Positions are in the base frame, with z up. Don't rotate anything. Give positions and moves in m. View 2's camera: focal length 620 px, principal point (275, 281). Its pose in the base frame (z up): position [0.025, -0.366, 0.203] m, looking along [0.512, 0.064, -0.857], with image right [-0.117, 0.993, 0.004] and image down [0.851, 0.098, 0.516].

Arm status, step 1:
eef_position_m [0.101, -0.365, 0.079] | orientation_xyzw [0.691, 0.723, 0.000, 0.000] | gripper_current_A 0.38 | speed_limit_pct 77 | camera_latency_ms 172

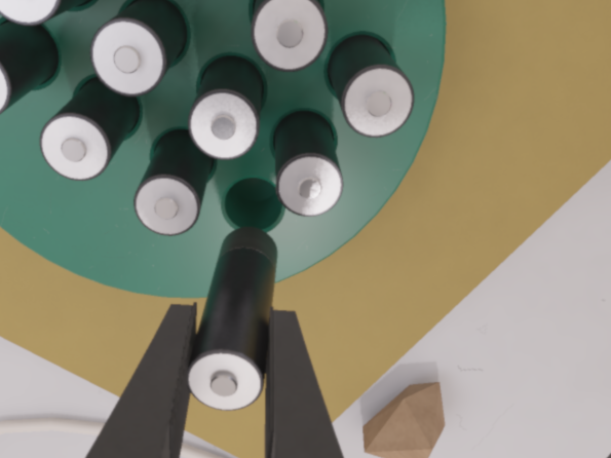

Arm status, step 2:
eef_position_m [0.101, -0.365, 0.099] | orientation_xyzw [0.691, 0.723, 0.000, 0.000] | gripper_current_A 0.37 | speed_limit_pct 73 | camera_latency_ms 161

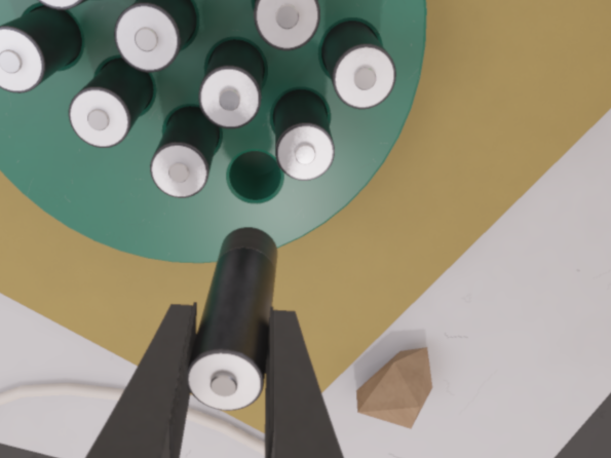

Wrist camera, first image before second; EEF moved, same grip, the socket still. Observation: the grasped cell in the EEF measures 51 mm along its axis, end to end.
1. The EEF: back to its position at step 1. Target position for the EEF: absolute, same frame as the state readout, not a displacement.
[0.101, -0.365, 0.079]
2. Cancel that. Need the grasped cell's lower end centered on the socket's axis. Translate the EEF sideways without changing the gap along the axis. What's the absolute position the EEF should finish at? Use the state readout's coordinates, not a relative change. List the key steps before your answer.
Now at [0.101, -0.365, 0.099]
Move by [-0.006, 0.000, 0.000]
x: 0.101 - 0.006 = 0.095
y: -0.365 + 0.000 = -0.365
z: 0.099 + 0.000 = 0.099
Answer: [0.095, -0.365, 0.099]
